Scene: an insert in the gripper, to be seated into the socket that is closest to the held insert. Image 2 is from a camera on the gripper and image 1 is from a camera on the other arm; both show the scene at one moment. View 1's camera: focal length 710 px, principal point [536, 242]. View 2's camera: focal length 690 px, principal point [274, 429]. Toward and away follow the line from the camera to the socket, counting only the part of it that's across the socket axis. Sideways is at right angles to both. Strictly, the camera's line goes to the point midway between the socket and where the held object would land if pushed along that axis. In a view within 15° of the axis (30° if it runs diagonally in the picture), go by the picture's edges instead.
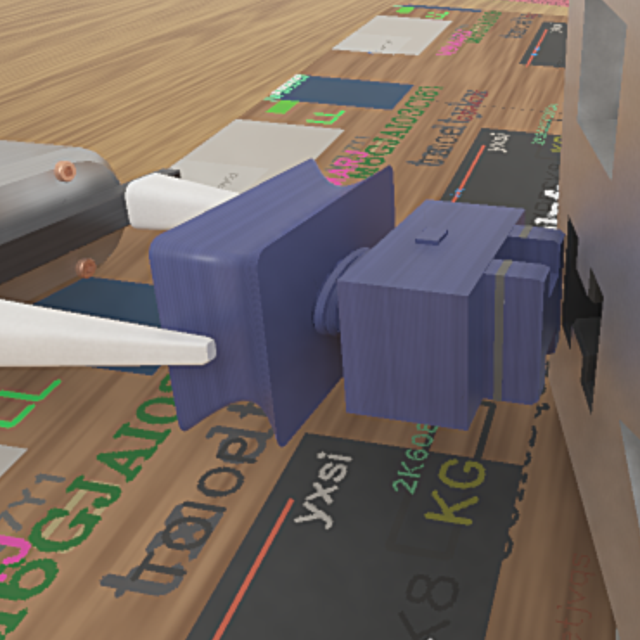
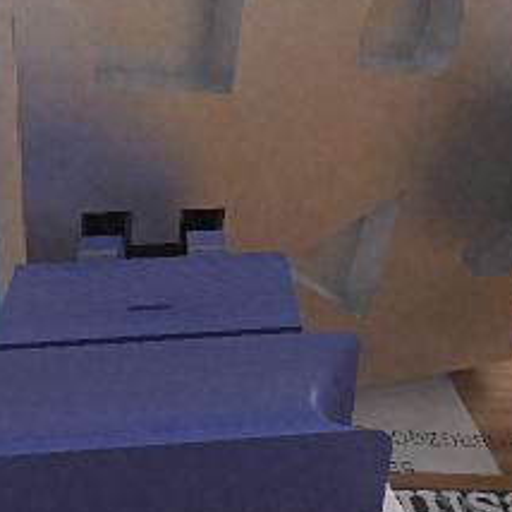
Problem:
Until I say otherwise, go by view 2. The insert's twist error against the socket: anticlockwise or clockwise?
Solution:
The twist error is anticlockwise.
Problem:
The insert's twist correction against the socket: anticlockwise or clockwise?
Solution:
The twist correction is clockwise.
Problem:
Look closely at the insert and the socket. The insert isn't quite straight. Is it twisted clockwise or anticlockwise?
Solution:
anticlockwise
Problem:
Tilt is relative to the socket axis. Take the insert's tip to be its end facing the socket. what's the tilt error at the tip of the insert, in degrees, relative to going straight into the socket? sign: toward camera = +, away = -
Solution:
-11°
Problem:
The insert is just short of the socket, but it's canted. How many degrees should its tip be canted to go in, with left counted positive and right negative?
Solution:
+18°
